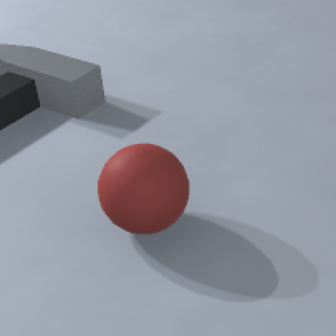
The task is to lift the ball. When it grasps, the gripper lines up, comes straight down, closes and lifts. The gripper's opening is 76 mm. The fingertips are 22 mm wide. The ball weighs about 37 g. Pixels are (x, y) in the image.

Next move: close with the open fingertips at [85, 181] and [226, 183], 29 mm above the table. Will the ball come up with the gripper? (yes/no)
yes
